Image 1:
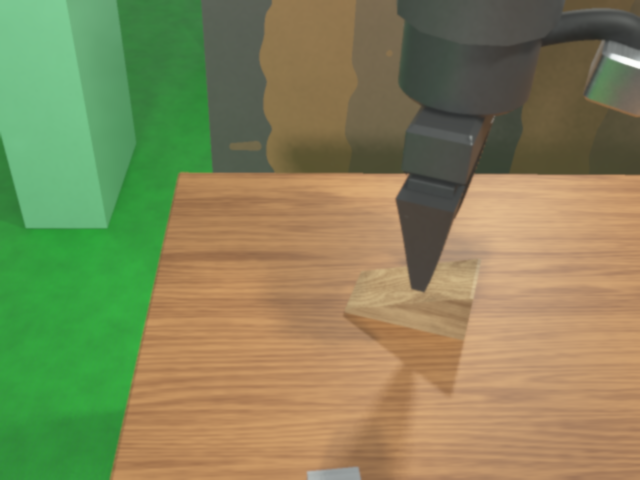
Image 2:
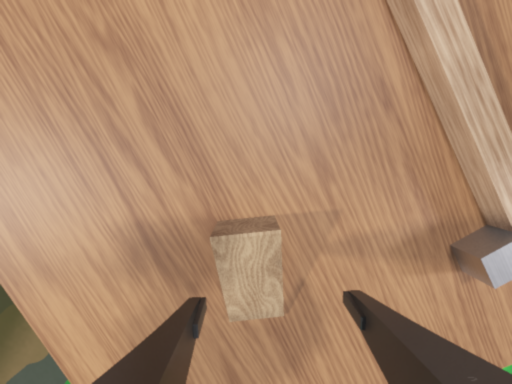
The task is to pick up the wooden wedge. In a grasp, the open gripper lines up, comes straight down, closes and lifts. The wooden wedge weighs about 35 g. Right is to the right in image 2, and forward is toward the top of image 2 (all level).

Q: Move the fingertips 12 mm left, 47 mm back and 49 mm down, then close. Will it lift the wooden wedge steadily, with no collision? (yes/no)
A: no

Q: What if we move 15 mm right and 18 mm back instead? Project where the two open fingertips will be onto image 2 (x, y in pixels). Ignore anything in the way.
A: [238, 336] and [369, 329]

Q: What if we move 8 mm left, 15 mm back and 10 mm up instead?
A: [185, 347] and [330, 340]
